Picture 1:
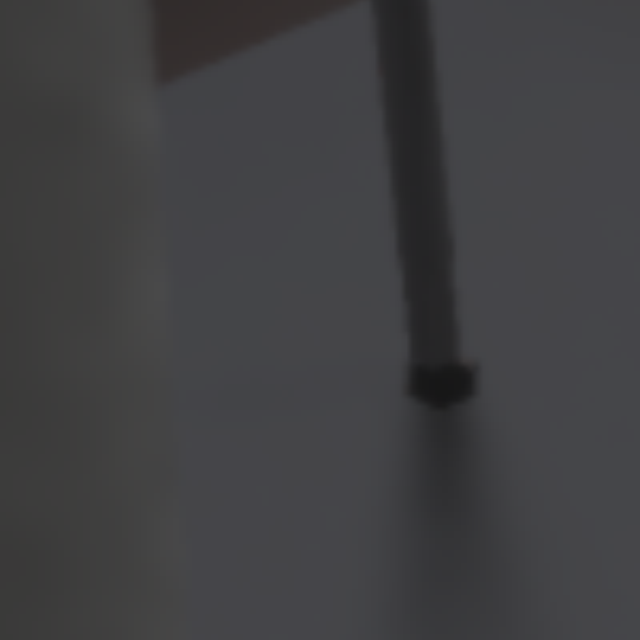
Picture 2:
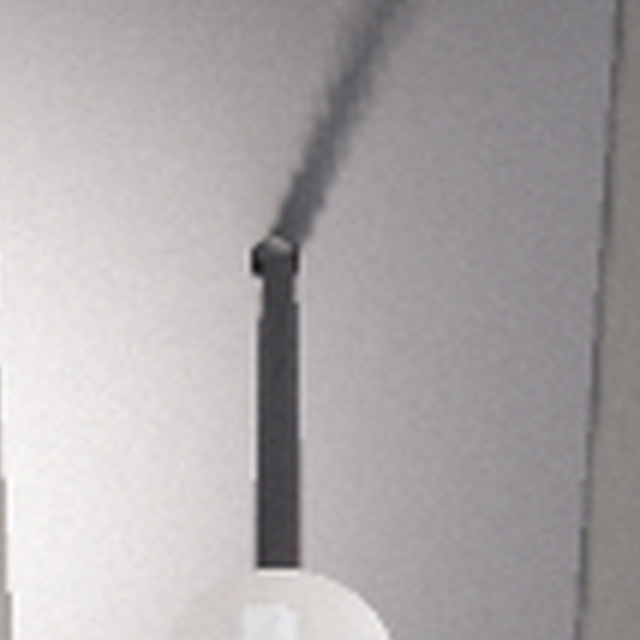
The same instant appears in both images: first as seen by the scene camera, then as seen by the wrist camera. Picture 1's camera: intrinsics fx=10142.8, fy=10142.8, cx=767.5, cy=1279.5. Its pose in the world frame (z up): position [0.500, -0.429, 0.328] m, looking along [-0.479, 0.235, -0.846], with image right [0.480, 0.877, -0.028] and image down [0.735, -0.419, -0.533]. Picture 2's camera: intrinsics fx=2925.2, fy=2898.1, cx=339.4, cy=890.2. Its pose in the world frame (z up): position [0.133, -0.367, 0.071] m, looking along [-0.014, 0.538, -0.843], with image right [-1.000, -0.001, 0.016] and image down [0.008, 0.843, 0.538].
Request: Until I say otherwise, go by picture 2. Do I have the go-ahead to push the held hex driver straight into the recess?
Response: Yes. It's lined up and straight, so slide it straight in.
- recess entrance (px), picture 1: (441,378)
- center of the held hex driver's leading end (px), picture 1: (436,349)
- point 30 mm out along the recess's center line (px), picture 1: (414,83)
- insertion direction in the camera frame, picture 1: [0.03, 0.53, 0.85]
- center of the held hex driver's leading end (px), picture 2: (278,270)
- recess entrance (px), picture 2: (275,261)
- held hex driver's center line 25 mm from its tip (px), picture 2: (278,371)
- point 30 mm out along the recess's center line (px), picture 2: (274,384)
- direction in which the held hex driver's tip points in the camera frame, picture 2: [-0.02, -0.53, 0.85]
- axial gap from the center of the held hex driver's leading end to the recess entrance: 3 mm
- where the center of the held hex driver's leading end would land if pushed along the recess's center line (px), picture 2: (278,260)
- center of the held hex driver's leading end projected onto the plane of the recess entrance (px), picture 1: (438,375)
